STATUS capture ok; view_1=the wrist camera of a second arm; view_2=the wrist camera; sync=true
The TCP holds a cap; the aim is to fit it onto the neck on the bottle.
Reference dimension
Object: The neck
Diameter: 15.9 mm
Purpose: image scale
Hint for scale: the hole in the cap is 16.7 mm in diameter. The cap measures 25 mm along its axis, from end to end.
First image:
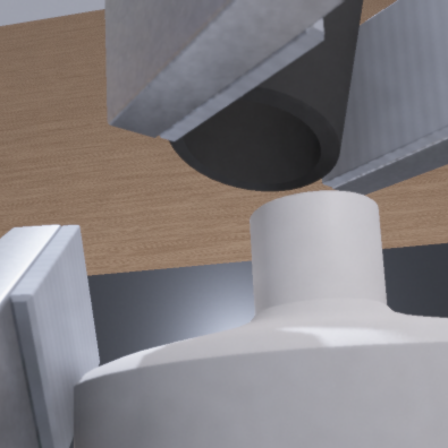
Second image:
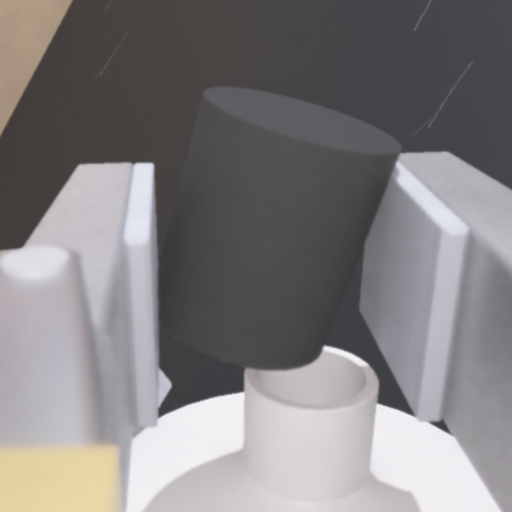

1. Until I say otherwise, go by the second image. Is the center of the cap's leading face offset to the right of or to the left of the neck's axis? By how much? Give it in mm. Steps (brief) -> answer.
Leading end at x=235, y=321, neck at x=310, y=374
Gap along the axis ≈ 7.1 mm
Pushed straight on, it lands at x=235, y=373
Its miss has a component of 75.5 px to the left
Scale that way ≈ 8.36 px/mm
Offset = 75.5 / 8.36 = 9.0 mm
Answer: Left, 9.0 mm

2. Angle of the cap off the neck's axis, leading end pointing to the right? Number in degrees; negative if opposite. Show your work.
Leading end at x=235, y=321
20 mm back along its center line: x=287, y=160
If it were straight, that would be at x=237, y=154
The difference has a component of 50.9 px to the right
At about 9.47 px/mm, that's 50.9 / 9.47 = 5.4 mm
Its tail end leans asin(5.4 / 20) = 16° that way, so its leading end points to the left
Answer: -16
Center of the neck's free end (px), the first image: x=313, y=213
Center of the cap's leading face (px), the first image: x=251, y=146
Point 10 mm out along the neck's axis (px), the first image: x=307, y=139
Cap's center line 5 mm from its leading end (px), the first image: x=258, y=111
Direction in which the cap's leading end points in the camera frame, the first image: [-0.19, 0.93, -0.30]
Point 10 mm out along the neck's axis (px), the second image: x=314, y=299
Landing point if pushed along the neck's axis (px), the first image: x=254, y=202

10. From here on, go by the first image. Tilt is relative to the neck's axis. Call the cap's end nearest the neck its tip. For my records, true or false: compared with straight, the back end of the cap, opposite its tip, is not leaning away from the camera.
False

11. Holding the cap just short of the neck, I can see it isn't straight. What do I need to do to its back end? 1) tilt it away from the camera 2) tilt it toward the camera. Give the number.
2
